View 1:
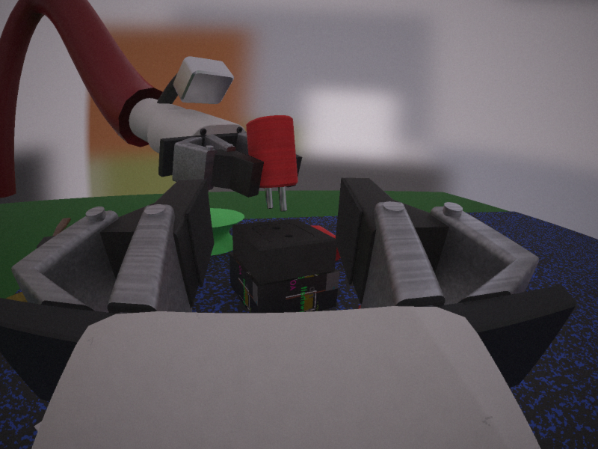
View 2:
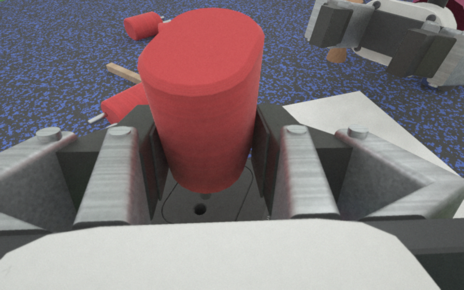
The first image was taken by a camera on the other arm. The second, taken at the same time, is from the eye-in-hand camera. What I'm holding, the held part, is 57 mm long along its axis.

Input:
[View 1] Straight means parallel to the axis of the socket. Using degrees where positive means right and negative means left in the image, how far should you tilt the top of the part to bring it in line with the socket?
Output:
7°

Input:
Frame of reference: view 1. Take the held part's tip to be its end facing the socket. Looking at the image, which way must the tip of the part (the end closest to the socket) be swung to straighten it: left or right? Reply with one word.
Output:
left

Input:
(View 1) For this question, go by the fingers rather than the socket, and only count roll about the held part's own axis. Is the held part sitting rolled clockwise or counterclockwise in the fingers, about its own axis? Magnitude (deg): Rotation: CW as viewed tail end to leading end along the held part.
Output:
22° clockwise

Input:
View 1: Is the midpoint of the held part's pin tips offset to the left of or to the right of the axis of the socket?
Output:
left

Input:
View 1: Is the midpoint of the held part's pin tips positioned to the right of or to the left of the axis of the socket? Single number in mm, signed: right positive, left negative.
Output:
-4.0

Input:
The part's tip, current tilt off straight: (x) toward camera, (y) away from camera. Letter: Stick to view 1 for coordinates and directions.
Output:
x

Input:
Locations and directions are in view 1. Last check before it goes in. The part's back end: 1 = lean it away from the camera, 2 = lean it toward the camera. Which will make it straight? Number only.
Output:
2

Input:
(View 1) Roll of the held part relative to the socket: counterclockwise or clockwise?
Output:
counterclockwise
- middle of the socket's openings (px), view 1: x=282, y=231
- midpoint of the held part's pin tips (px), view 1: x=276, y=209
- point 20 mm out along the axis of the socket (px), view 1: x=283, y=201
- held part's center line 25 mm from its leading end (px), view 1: x=272, y=170
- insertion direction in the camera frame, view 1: [-0.04, 0.96, 0.26]
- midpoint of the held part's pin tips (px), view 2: x=214, y=174
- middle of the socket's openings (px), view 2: x=209, y=191
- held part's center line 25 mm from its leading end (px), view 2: x=211, y=133
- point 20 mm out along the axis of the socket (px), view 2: x=205, y=161
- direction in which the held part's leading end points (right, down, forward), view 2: [-0.01, 0.62, 0.79]
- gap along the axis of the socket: 14.7 mm
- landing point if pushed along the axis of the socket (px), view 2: x=216, y=196
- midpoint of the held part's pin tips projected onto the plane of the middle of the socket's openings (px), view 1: x=275, y=231

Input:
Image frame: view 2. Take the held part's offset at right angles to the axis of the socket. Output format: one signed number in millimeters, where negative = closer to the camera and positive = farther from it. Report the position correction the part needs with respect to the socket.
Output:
2.9

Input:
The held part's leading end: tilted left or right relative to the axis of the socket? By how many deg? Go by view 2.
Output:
1° left

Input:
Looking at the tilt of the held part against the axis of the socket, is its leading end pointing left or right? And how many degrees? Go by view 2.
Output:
1° left
